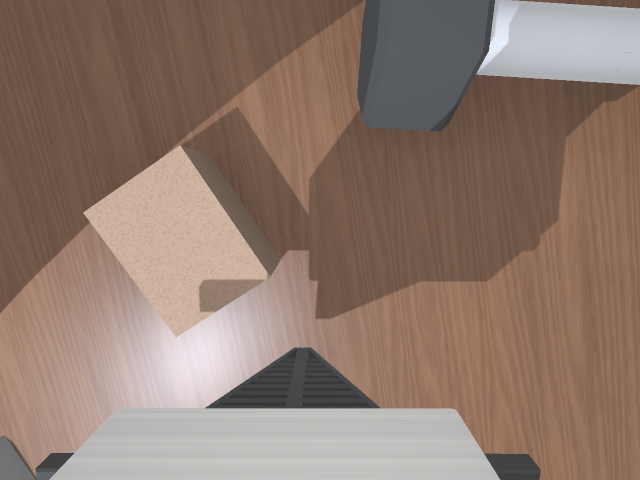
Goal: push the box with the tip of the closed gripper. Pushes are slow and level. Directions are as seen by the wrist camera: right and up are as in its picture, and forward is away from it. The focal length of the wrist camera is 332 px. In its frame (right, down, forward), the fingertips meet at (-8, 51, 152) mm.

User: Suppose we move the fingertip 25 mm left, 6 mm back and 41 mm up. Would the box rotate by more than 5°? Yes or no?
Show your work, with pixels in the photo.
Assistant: The push goes from (302, 352) to (246, 263).
In the photo, it goes mostly up.
The center of mass is at (194, 239).
The push's line passes right of the center of mass.
Pushing up, right of the center of mass, turns it counterclockwise.
Answer: Yes
